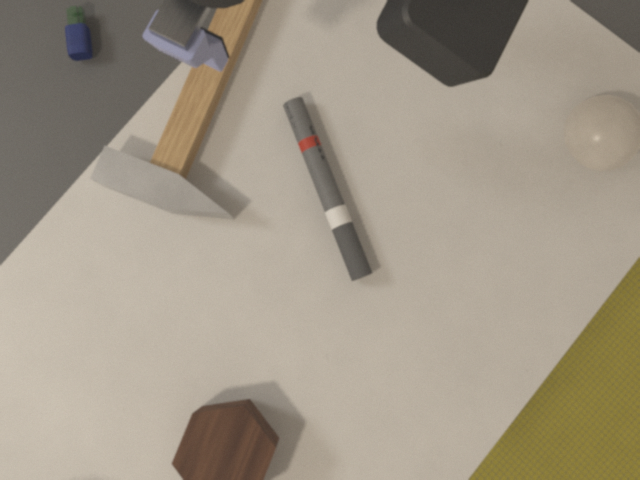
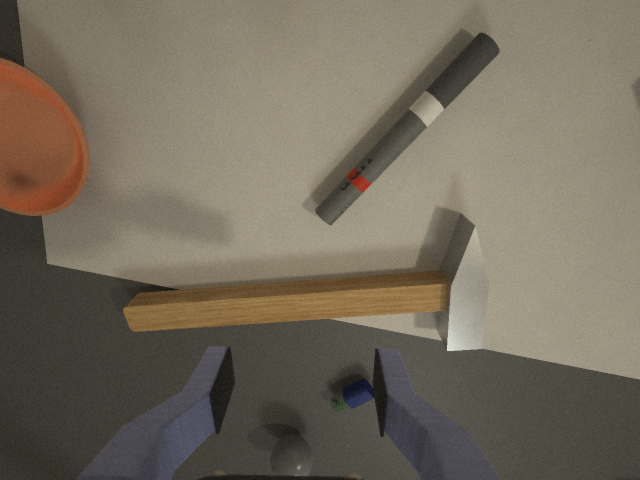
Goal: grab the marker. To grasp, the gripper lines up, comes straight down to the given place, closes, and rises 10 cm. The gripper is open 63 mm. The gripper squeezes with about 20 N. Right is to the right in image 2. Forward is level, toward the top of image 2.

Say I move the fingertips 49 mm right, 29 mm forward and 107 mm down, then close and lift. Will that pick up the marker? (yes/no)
no
